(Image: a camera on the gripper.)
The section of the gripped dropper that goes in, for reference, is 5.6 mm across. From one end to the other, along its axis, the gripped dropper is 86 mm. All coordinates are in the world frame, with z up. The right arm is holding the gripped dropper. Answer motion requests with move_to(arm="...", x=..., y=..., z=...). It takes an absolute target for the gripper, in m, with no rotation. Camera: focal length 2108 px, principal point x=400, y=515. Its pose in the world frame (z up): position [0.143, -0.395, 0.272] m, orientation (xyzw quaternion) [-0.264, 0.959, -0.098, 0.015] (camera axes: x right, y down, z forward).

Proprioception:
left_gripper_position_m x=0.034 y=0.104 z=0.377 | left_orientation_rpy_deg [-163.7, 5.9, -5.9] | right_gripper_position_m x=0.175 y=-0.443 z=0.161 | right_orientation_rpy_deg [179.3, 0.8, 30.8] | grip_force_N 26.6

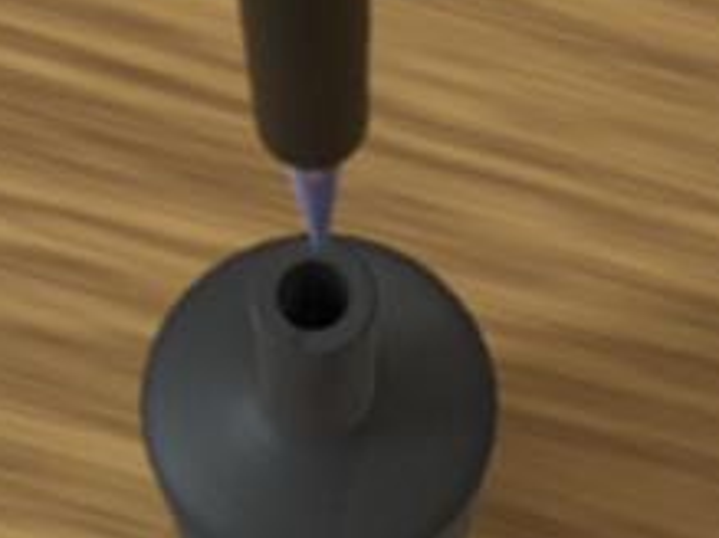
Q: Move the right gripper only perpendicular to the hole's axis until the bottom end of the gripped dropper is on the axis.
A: move_to(arm="right", x=0.174, y=-0.440, z=0.161)
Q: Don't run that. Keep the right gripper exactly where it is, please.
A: move_to(arm="right", x=0.175, y=-0.443, z=0.161)
